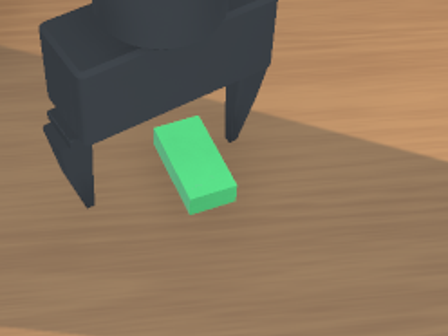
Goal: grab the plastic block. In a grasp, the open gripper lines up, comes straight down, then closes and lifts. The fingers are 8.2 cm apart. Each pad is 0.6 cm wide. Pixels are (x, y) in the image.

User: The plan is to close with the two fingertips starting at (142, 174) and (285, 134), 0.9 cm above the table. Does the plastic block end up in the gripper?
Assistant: Yes.
